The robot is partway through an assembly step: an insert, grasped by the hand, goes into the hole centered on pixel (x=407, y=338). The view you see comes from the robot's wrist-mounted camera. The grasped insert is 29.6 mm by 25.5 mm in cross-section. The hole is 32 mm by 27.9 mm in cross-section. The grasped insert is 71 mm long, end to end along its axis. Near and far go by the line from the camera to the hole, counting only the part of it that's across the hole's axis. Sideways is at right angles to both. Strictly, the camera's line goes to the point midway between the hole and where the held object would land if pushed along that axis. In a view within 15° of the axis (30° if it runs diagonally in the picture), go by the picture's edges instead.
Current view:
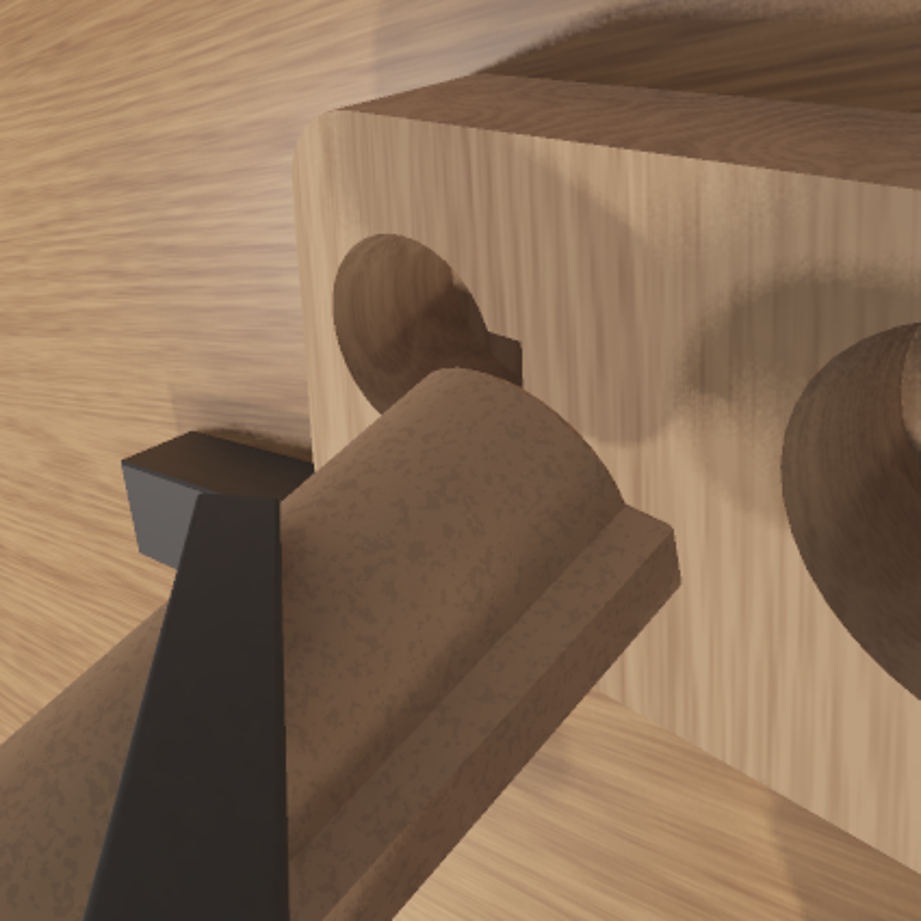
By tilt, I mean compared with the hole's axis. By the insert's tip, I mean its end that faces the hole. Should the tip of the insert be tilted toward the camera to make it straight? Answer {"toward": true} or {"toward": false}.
{"toward": false}
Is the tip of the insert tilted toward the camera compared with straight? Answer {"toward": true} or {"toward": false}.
{"toward": true}
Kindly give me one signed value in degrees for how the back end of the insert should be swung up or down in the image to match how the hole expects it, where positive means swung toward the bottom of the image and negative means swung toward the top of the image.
-14°
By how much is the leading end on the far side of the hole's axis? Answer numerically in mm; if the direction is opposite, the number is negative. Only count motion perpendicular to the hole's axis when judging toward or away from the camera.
-26.9
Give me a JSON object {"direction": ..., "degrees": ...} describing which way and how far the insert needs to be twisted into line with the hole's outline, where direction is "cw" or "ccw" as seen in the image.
{"direction": "ccw", "degrees": 4}
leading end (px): x=524, y=470
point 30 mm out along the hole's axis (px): x=225, y=414
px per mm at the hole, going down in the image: 8.0
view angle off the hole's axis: 49°
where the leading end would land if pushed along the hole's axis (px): x=634, y=411
